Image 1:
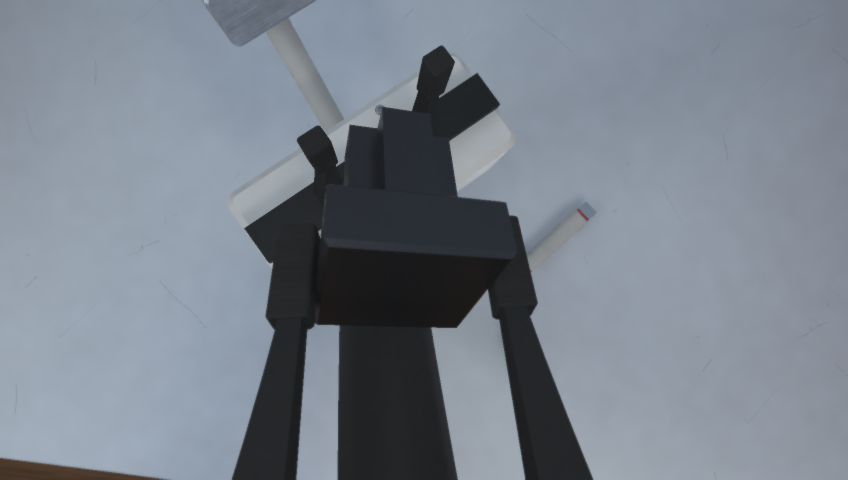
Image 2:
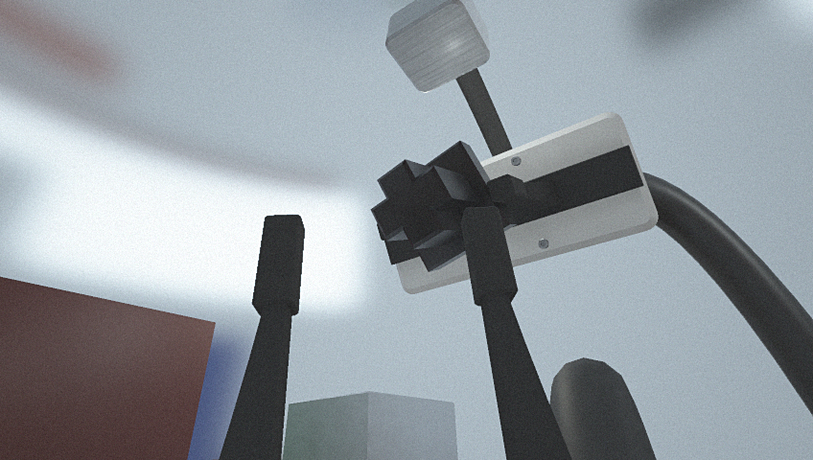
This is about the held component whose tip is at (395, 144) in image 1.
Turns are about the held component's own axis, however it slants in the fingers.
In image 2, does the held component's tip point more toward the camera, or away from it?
toward
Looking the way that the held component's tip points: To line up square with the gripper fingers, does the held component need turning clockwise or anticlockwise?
anticlockwise
